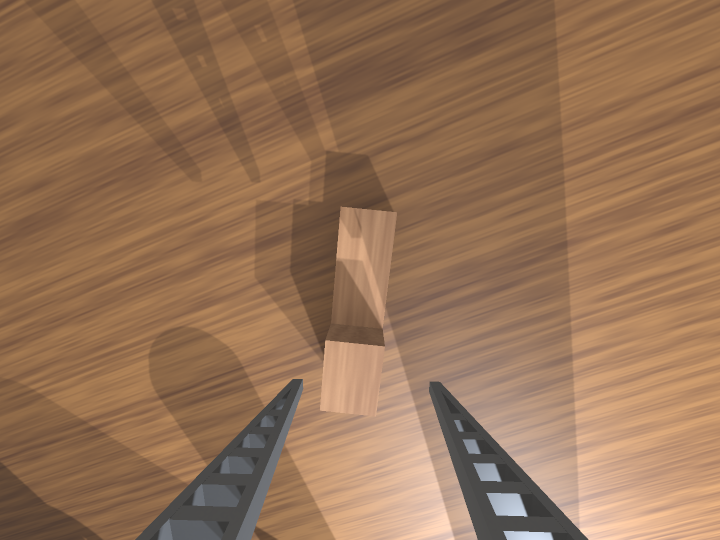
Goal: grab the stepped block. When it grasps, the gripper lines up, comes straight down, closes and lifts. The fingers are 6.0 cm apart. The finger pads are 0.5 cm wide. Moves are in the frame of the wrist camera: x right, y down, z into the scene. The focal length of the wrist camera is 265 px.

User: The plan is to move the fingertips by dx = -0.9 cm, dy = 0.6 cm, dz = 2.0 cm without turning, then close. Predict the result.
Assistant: It's held firmly, and lifts cleanly.

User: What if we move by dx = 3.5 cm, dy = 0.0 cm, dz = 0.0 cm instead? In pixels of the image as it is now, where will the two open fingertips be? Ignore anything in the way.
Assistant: (375, 384) and (502, 386)

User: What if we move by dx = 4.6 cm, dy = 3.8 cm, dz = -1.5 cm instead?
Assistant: (403, 490) and (548, 494)

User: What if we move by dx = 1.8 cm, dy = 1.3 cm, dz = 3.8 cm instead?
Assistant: (345, 378) and (442, 380)
